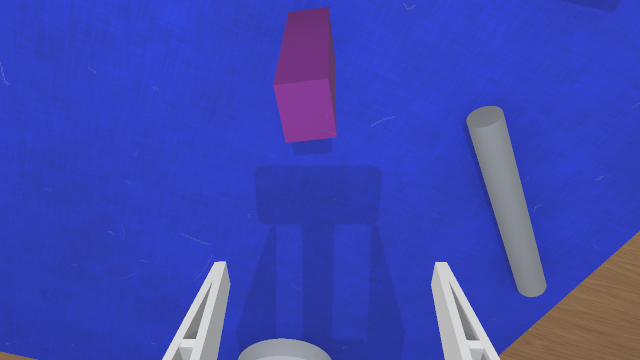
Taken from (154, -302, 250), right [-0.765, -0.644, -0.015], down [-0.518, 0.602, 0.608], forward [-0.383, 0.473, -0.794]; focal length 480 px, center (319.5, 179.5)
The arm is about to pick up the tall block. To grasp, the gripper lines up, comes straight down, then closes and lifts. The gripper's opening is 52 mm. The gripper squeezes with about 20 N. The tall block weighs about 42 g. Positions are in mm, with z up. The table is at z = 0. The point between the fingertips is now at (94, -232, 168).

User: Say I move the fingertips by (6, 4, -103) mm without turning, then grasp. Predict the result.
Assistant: It's held firmly, and lifts cleanly.
